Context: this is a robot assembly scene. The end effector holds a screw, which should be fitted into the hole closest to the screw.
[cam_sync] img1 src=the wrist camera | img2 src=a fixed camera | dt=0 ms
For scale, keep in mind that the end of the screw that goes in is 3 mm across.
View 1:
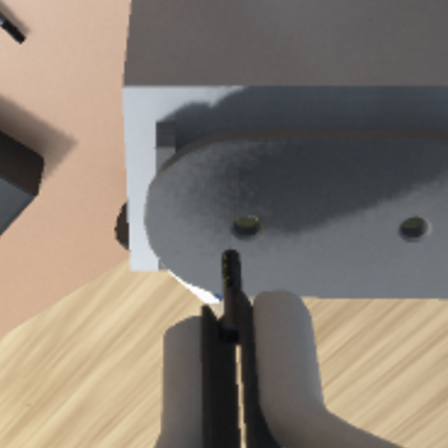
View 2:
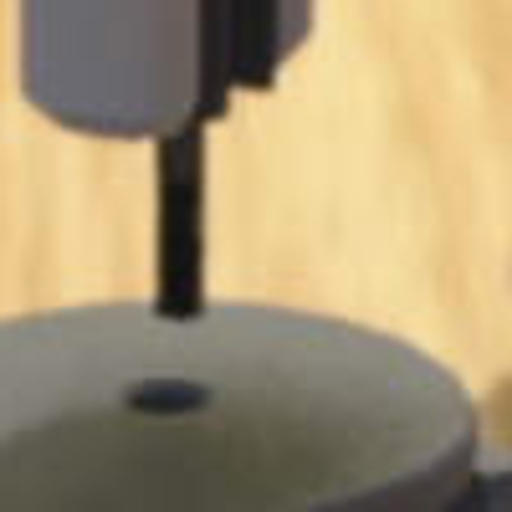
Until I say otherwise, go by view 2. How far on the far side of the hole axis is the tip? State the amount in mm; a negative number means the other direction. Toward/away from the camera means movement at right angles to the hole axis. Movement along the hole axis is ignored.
3.6

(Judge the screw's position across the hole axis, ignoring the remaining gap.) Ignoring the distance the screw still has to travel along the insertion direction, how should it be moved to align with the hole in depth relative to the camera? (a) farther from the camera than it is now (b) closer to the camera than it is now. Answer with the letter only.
b

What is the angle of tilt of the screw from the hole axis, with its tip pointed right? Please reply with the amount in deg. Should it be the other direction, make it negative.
0

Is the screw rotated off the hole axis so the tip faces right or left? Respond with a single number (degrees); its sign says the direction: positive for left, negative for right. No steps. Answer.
0
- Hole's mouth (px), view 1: (247, 228)
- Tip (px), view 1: (230, 255)
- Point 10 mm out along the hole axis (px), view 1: (251, 274)
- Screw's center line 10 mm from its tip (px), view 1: (233, 303)
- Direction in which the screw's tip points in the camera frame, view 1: [0.04, -0.52, 0.85]
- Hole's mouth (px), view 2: (165, 396)
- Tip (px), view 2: (179, 312)
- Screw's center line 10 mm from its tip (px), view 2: (181, 139)
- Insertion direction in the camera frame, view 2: [-0.01, 0.97, 0.24]
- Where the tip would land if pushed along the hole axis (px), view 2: (179, 371)
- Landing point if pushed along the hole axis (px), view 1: (229, 240)

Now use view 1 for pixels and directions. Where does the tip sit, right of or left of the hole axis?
Left

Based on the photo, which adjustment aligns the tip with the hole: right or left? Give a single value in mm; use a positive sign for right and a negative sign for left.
2.9
